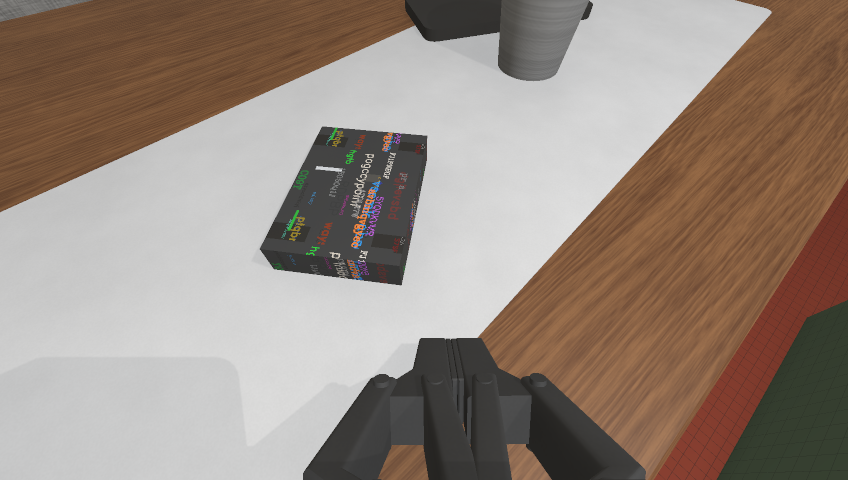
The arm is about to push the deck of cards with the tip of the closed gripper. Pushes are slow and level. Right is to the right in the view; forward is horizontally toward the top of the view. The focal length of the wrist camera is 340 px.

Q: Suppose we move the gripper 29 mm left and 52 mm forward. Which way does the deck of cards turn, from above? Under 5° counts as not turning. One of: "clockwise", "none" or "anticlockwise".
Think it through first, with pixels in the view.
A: The push goes from [450, 356] to [382, 243].
In the view, it goes mostly up.
The center of mass is at [357, 196].
The push's line passes through the center of mass.
Pushing up, through the center of mass, slides it with almost no turn.
Answer: none
